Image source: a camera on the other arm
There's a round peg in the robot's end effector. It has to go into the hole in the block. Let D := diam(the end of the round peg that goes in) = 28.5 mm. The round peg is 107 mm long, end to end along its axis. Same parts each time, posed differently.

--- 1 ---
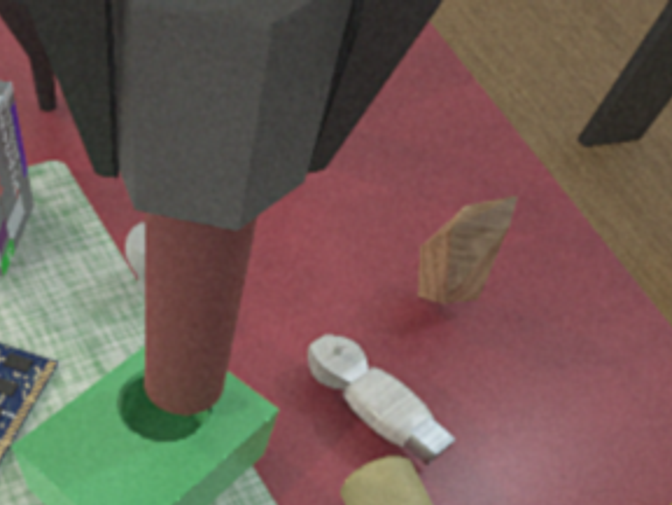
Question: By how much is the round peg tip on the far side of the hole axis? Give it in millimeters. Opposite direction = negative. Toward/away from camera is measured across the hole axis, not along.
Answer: 3.6

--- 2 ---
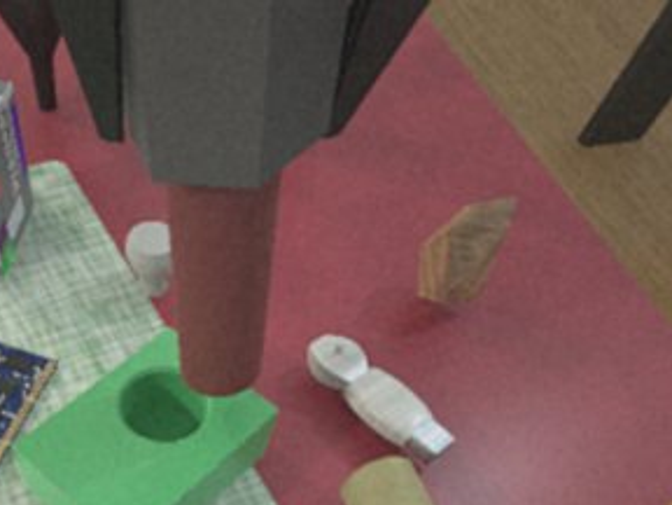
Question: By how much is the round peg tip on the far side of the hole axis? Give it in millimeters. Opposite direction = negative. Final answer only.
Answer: 8.0

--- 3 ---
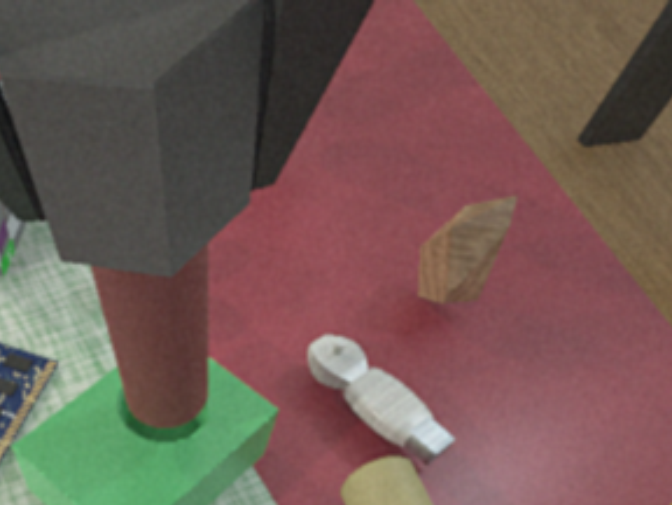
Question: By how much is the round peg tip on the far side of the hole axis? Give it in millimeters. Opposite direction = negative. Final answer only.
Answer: -5.9

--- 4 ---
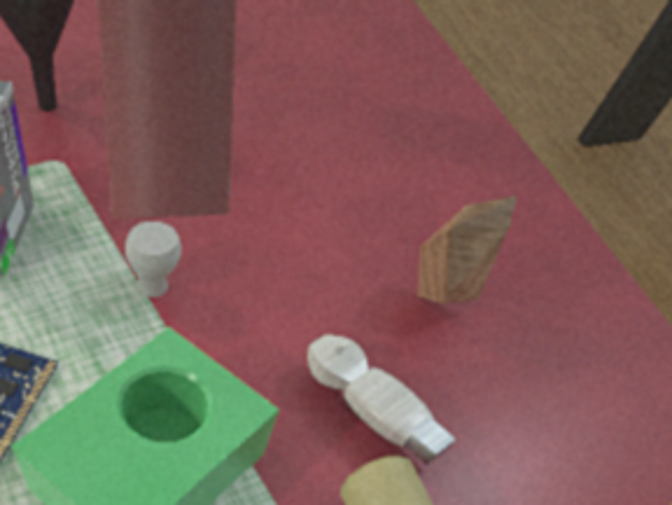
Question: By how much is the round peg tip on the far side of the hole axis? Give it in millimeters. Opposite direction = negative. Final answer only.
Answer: -2.6
